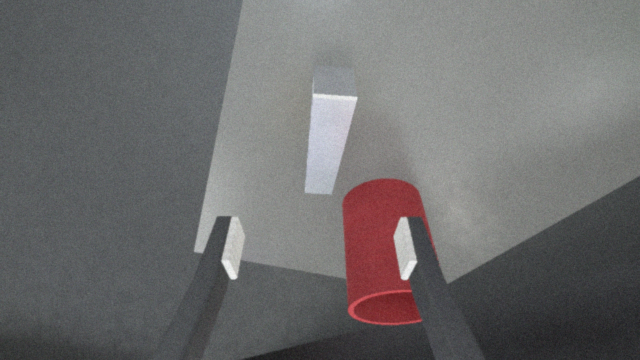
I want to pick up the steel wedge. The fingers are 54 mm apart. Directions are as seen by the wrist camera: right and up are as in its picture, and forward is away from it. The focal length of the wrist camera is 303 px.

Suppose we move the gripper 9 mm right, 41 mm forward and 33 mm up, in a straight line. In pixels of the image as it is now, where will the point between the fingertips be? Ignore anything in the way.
(338, 145)

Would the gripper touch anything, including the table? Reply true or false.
false
